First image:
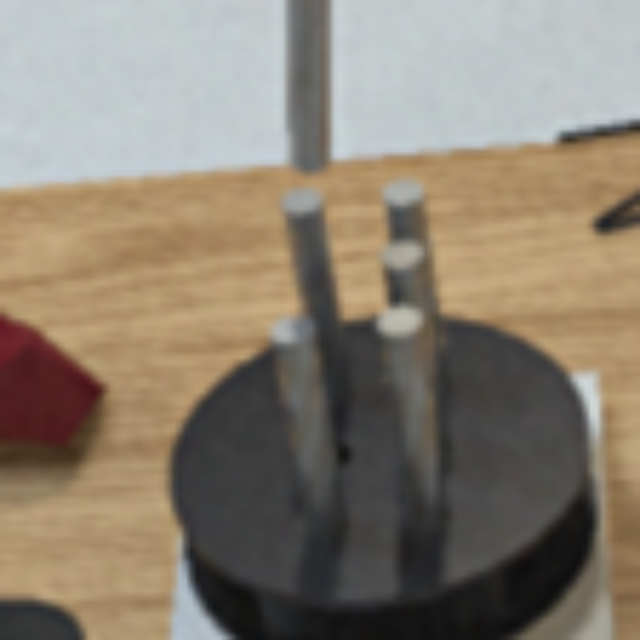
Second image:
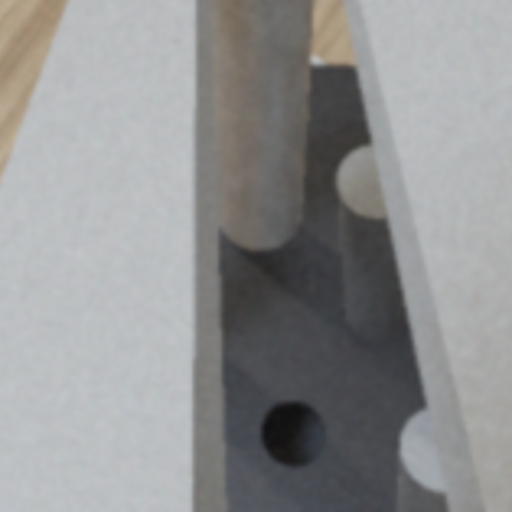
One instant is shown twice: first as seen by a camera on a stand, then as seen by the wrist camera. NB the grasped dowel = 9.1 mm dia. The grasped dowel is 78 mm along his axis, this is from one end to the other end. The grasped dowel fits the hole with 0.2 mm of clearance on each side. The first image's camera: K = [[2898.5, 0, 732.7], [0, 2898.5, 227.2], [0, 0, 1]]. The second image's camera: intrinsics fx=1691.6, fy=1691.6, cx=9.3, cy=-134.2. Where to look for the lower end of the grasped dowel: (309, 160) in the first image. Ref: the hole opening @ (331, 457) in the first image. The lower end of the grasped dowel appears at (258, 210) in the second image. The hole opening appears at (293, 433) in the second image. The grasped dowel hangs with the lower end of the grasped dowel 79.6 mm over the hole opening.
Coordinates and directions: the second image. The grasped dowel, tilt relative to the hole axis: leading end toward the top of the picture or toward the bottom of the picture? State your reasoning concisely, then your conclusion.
Leading end at (258, 210)
30 mm back along its center line: (260, 72)
If it were straight, that would be at (239, 105)
The difference has a component of 32.2 px toward the top of the picture
At about 10.12 px/mm, that's 32.2 / 10.12 = 3.2 mm
Its top leans asin(3.2 / 30) = 6° that way, so its leading end points toward the bottom of the picture
Final answer: Down

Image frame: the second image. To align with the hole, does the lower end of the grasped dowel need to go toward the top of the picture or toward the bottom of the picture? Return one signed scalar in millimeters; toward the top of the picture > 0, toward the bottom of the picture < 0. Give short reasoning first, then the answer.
Leading end at (258, 210), hole at (293, 433)
Gap along the axis ≈ 79.6 mm
Pushed straight in, it lands at (290, 384)
Its miss has a component of 49.2 px toward the top of the picture
Scale that way ≈ 7.06 px/mm
Offset = 49.2 / 7.06 = 7.0 mm
Final answer: -7.0

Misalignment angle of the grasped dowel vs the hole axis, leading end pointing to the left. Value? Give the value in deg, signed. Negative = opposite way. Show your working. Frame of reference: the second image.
Leading end at (258, 210)
30 mm back along its center line: (260, 72)
If it were straight, that would be at (239, 105)
The difference has a component of 23.1 px to the right
At about 10.94 px/mm, that's 23.1 / 10.94 = 2.1 mm
Its top leans asin(2.1 / 30) = 4° that way, so its leading end points to the left
Final answer: +4
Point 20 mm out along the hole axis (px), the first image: (319, 390)
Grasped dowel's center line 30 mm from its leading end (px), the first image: (308, 41)
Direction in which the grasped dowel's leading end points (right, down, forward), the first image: [-0.08, 0.80, 0.60]
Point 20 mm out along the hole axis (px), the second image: (287, 402)
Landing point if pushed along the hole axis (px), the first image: (357, 443)
